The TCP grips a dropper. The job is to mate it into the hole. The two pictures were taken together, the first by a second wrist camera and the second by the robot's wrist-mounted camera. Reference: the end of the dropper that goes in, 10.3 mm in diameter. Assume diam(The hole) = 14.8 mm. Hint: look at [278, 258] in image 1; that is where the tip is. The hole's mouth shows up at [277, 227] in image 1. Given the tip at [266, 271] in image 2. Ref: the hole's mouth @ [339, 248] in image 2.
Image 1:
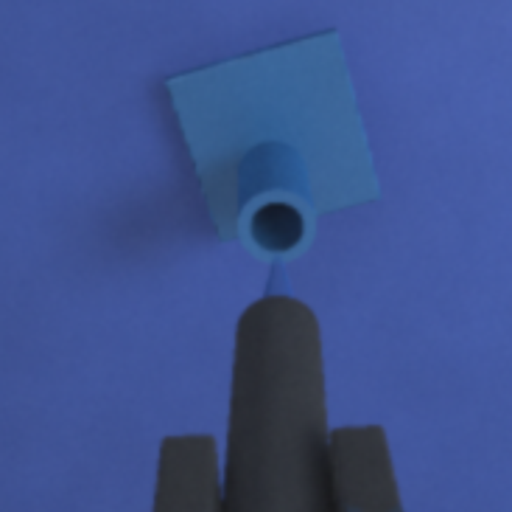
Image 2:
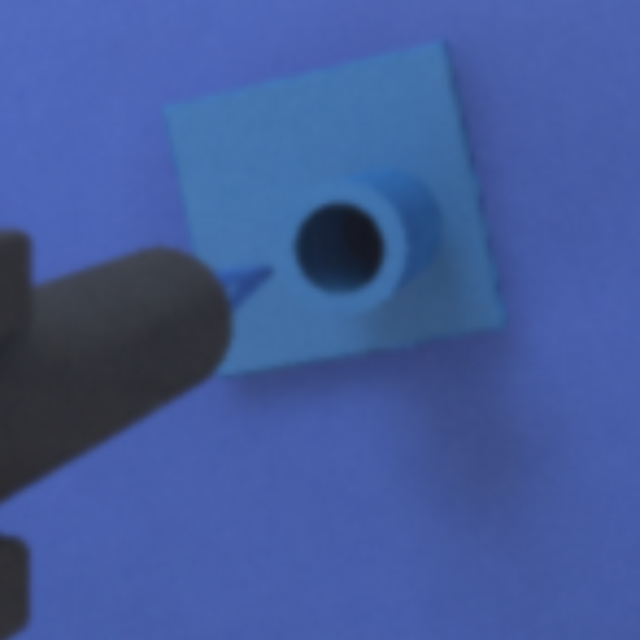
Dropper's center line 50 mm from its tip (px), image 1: [278, 355]
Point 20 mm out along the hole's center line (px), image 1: [279, 258]
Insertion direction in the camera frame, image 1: [-0.03, -0.50, 0.87]
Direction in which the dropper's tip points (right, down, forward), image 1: [0.01, -0.46, 0.89]
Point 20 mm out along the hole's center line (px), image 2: [311, 261]
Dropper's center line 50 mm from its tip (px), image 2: [131, 334]
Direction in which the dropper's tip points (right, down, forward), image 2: [0.43, -0.07, 0.90]
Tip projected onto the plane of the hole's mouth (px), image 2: [312, 251]
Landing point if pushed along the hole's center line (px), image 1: [274, 212]
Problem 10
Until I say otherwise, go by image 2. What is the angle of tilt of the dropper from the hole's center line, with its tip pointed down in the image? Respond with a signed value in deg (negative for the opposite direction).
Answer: -2
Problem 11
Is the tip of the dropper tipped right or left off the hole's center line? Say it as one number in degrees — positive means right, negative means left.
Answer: 3
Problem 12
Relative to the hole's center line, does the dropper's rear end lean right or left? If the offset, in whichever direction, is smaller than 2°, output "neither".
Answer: Left
